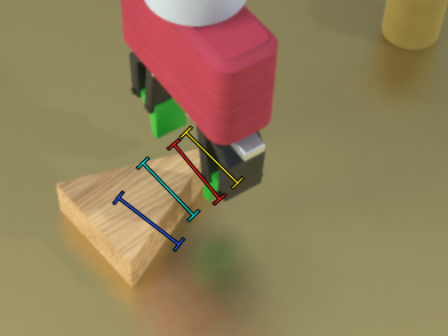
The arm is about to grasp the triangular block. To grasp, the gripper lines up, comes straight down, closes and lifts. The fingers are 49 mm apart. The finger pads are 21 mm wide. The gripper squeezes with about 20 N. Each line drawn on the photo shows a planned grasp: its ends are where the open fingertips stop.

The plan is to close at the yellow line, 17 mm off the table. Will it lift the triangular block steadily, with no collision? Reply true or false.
true
